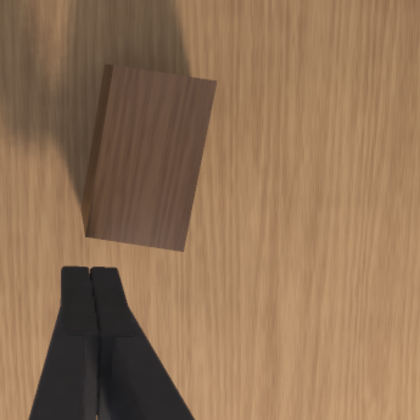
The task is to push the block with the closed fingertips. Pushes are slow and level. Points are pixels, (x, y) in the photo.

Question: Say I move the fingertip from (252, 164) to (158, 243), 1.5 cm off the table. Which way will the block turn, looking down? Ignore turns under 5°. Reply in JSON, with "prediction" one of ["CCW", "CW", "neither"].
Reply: {"prediction": "CW"}
